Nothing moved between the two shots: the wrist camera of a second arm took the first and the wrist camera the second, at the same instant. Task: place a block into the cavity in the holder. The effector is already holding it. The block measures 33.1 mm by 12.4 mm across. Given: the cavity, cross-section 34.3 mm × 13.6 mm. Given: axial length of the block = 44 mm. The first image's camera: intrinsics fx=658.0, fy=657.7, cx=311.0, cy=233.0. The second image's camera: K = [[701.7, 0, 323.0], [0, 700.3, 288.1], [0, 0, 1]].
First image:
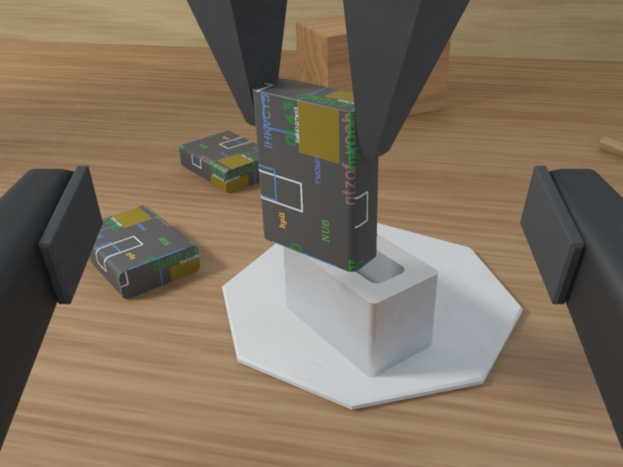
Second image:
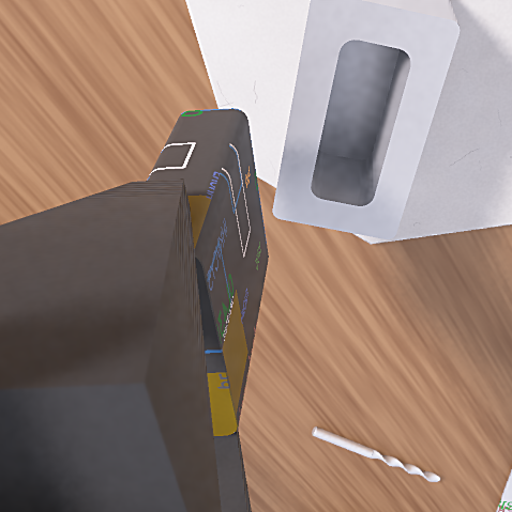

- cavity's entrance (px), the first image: (356, 254)
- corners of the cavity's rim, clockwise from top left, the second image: (342, 36), (414, 52), (370, 208), (308, 196)
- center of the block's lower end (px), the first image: (318, 245)
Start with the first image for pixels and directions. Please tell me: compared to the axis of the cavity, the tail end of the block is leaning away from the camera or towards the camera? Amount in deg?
away, 1 degree
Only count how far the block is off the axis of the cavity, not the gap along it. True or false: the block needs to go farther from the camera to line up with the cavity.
True
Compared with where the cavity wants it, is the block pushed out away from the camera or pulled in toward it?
Pulled in
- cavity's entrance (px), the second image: (357, 129)
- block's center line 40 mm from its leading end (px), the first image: (314, 110)
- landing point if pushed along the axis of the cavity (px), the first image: (319, 293)
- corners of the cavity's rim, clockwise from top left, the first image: (308, 239), (340, 227), (408, 270), (375, 285)
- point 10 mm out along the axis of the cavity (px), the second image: (357, 152)
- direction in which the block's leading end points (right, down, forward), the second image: [0.04, -0.60, 0.80]
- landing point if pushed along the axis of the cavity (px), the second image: (238, 153)
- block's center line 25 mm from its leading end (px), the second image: (202, 271)
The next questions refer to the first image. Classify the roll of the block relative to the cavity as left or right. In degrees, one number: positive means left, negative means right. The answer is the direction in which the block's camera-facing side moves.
-16
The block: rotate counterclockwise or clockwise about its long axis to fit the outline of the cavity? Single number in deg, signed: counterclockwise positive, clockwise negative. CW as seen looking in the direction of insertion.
-16
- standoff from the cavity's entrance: 17 mm
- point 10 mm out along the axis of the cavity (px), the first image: (357, 227)
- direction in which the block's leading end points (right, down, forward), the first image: [0.03, 0.87, 0.49]
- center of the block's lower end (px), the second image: (226, 193)
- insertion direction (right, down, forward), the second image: [0.04, -0.61, 0.79]
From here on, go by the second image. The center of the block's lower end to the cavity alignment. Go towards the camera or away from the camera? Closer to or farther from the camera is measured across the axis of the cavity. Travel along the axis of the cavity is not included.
towards
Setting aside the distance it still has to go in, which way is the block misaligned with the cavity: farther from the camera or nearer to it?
Farther
